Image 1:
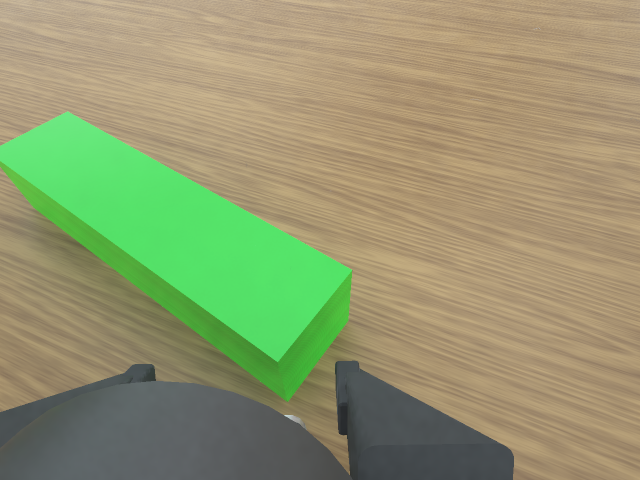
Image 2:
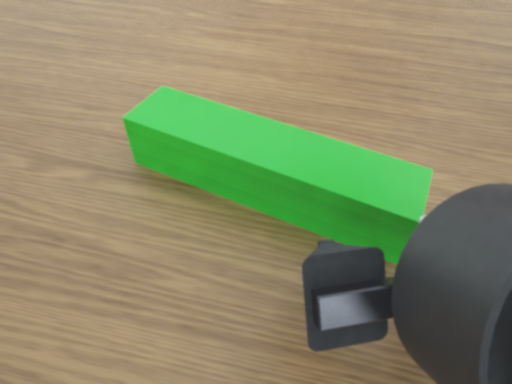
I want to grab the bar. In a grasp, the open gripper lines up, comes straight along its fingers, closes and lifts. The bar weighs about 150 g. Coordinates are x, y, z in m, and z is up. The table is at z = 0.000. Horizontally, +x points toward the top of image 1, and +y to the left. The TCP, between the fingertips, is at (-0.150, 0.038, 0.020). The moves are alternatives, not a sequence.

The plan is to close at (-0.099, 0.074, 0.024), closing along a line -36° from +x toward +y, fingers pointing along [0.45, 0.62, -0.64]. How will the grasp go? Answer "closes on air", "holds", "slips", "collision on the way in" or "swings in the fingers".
holds

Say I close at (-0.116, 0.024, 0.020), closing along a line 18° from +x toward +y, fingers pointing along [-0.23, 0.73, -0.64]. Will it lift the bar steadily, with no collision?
No

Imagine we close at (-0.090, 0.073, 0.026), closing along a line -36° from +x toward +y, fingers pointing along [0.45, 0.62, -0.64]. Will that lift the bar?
Yes.
